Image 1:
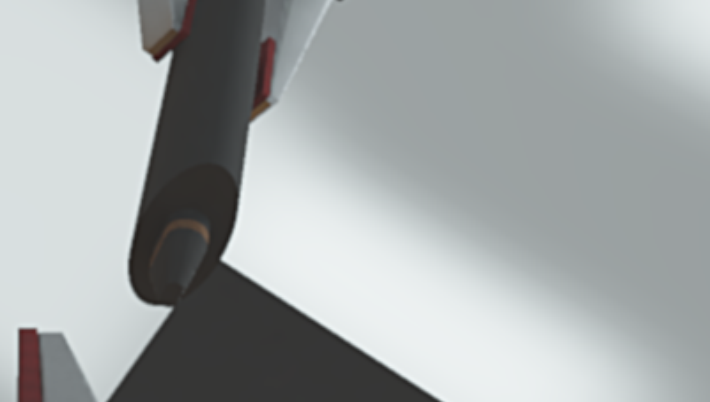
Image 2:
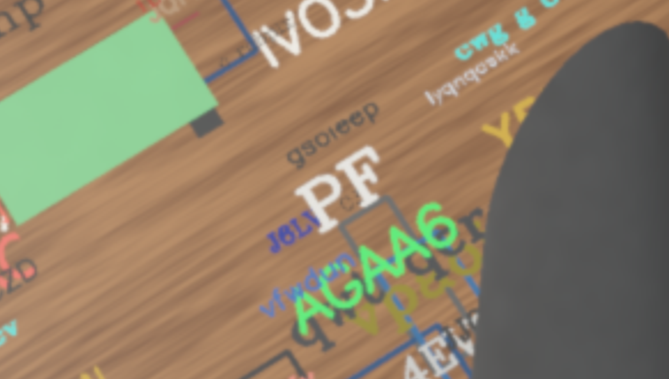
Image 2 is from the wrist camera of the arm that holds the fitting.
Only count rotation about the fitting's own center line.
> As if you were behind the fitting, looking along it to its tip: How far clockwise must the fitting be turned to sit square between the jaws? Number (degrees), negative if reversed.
-22
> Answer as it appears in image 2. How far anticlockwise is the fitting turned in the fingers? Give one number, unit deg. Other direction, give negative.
-22
